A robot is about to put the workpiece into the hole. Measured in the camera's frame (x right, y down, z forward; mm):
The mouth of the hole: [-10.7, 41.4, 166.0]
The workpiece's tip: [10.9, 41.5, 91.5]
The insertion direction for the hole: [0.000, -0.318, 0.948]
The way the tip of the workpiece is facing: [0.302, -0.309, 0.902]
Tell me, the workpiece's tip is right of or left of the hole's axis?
right
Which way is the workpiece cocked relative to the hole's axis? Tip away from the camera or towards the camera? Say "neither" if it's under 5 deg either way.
neither
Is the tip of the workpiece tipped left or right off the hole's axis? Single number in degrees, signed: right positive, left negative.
18
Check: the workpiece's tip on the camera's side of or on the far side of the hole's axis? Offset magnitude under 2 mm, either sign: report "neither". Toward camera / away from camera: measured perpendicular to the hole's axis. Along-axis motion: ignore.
camera's side
